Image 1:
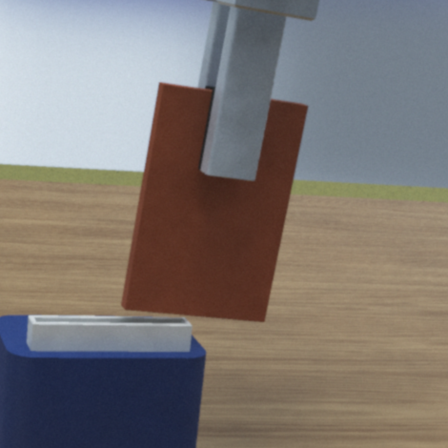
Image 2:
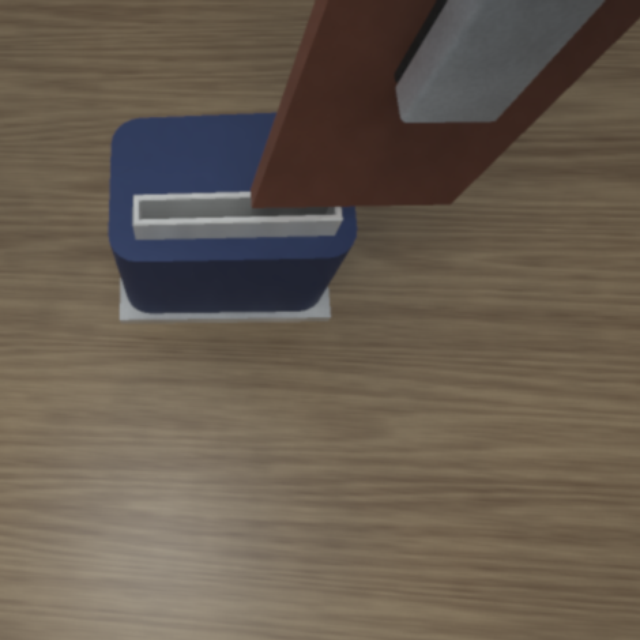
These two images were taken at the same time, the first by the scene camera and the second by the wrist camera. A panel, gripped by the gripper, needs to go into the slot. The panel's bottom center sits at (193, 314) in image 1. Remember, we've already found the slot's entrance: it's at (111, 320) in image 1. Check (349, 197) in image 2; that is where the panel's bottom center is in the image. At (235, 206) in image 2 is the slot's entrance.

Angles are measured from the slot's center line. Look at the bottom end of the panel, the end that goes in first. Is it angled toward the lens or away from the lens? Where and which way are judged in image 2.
toward

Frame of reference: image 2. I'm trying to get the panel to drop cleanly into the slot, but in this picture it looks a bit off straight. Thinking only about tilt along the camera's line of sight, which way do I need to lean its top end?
Toward the camera

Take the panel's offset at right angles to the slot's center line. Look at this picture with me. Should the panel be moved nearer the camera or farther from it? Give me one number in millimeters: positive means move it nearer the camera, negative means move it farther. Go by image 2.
+11 mm

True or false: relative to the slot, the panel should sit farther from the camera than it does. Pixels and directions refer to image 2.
False
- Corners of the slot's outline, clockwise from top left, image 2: (139, 199), (334, 194), (335, 214), (138, 219)
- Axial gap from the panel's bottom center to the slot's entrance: 2 mm
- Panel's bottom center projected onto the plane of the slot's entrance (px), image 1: (192, 320)
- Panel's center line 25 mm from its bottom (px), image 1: (205, 249)
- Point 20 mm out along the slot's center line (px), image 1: (115, 267)

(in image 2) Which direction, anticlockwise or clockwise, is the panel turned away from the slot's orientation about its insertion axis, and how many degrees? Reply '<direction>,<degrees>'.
anticlockwise,2

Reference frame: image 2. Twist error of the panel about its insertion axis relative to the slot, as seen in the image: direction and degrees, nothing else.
counterclockwise 2°
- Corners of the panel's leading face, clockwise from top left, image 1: (120, 305), (259, 318), (264, 322), (124, 310)
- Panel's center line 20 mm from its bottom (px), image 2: (375, 158)
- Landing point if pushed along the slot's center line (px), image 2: (347, 202)

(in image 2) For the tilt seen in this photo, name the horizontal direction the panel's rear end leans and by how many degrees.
Right, 4°

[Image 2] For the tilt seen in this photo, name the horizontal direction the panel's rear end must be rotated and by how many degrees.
Left, 4°

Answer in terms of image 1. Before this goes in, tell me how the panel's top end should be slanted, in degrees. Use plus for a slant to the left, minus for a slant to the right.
+5°

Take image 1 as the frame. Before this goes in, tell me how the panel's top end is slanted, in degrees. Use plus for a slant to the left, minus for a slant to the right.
-5°

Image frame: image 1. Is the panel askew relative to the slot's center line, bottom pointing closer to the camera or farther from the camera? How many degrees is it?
2° closer

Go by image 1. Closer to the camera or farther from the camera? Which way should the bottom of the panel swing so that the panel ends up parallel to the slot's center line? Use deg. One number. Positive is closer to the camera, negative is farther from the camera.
-2
